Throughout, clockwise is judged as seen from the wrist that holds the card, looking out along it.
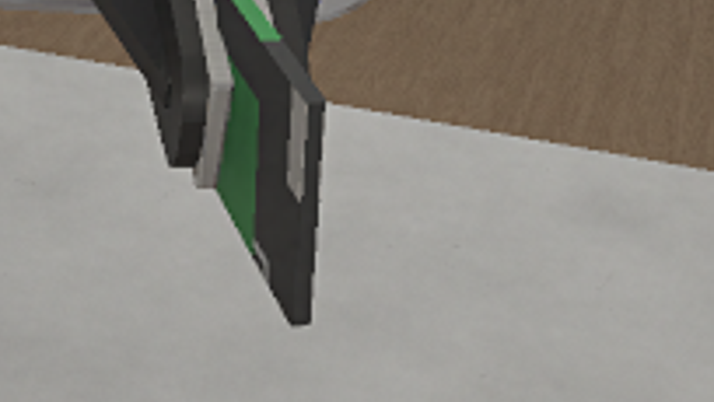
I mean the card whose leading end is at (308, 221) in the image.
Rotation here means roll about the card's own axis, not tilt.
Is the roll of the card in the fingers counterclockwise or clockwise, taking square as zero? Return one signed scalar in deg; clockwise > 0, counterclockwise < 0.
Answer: +6
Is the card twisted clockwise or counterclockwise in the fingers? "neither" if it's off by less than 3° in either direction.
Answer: clockwise
